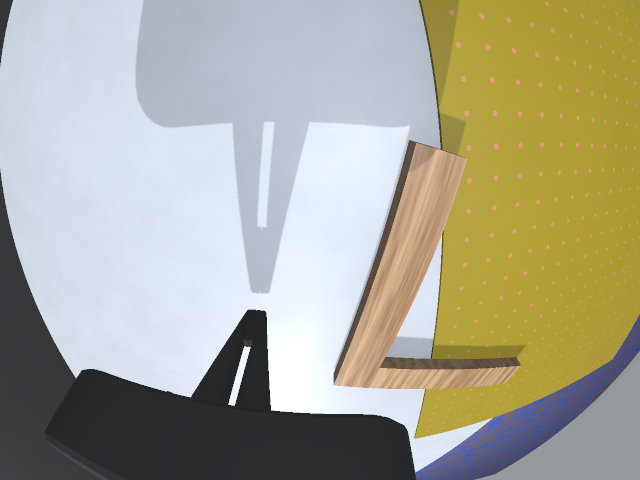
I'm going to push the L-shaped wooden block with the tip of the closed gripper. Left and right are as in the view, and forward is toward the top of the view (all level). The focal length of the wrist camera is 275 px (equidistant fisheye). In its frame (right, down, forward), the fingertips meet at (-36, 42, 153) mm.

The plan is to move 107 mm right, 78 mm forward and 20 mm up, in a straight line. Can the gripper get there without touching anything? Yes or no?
Yes

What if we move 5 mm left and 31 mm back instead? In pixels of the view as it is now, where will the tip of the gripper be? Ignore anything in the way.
(256, 347)

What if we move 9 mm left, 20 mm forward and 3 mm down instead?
(237, 280)

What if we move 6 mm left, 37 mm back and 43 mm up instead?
(242, 408)

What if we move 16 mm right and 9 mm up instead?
(282, 325)

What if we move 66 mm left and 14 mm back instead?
(167, 320)
